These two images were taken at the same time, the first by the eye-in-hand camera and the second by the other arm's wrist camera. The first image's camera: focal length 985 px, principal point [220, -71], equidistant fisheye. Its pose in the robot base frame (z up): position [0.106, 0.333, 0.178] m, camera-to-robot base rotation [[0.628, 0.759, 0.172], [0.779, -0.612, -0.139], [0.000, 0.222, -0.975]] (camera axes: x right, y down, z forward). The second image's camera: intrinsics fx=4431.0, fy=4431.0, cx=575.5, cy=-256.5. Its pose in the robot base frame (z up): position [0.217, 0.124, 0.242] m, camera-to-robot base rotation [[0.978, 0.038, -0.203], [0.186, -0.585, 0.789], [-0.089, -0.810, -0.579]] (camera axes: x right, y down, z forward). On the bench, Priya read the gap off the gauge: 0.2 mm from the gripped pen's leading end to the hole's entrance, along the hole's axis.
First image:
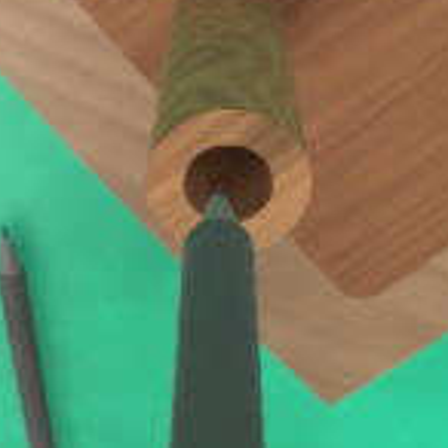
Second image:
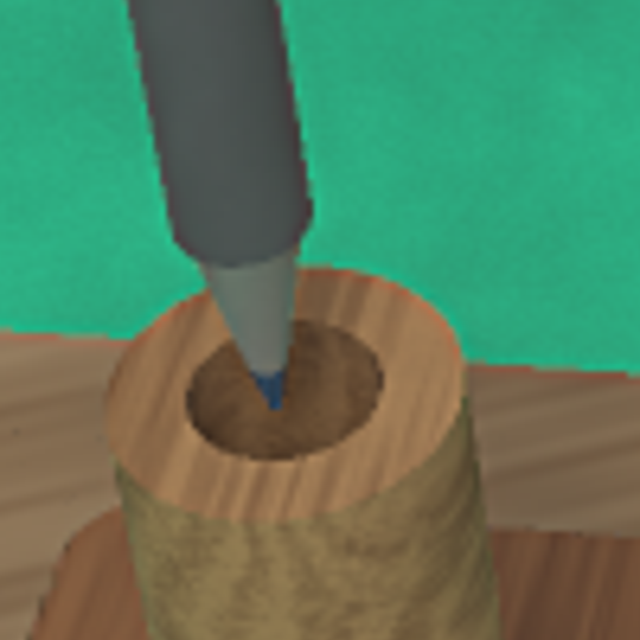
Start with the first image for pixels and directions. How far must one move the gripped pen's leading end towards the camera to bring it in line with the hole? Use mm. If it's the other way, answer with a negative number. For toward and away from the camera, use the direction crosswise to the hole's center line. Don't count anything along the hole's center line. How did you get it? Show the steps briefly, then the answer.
The first image: leading end at [218, 190], hole at [228, 184]
The second image: leading end at [275, 405], hole at [284, 389]
Let g be the gap along the axis, d the offset away from the first image's camera, and s the offset to the right in the first image
s ≈ -1.2 mm
In the first image it looks 0.7 mm out along the axis: 0.47 g + 0.89 d + 0.01 s = 0.7
In the second image it looks -0.7 mm out along the axis: 0.73 g - 0.59 d + 0.35 s = -0.7
Solving: g = 0.2 mm, d = 0.7 mm
=> 0.7
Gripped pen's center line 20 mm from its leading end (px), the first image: [218, 276]
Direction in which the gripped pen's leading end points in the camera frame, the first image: [0.00, -0.22, 0.98]
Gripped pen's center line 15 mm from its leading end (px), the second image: [239, 205]
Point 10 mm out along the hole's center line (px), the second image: [261, 258]
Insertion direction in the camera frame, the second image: [0.09, 0.81, 0.58]
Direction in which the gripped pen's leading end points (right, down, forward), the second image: [0.09, 0.81, 0.58]
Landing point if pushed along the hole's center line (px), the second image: [275, 407]
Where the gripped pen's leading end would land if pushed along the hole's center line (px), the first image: [218, 189]
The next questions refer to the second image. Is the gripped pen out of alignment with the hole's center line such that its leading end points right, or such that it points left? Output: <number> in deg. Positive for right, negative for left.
0
